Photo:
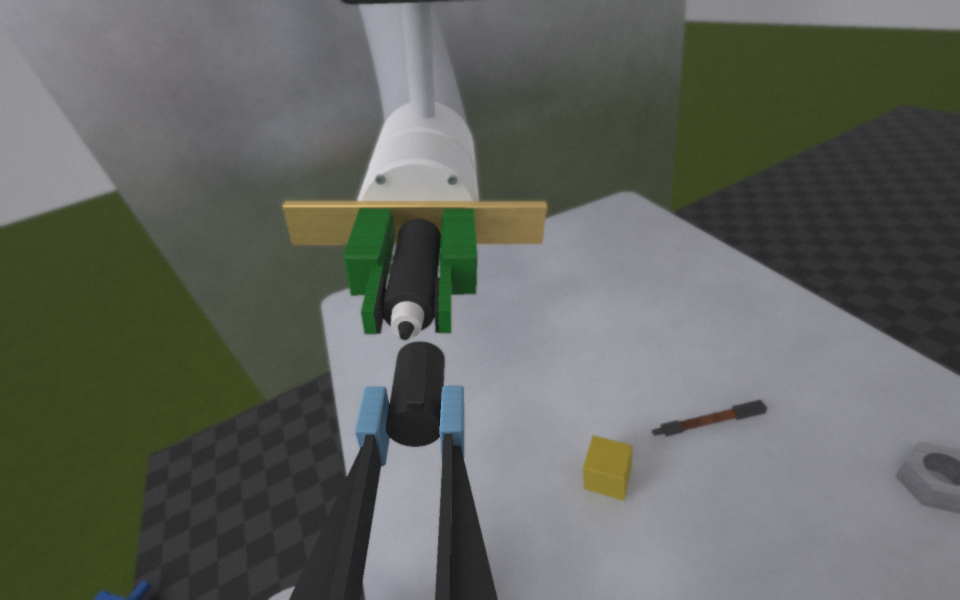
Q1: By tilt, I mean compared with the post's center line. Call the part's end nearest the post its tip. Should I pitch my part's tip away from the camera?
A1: No.
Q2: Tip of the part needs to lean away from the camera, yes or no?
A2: No
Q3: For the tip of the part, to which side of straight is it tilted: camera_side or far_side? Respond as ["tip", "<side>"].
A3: ["tip", "far_side"]
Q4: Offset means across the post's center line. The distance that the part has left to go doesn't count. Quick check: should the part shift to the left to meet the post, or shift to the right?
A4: It should shift to the left.
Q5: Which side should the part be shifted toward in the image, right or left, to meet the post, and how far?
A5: Left, 6.7 mm
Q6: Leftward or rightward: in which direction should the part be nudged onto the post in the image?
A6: Leftward
